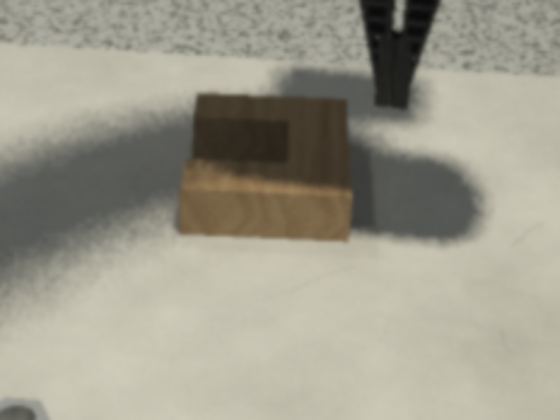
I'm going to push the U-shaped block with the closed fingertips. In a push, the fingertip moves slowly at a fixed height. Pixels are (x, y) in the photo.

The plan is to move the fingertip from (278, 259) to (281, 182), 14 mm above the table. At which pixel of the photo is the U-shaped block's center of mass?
(279, 163)

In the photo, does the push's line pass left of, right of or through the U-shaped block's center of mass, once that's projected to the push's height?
Through it

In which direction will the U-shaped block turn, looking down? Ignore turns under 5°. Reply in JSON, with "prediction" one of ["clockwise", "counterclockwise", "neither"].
{"prediction": "neither"}
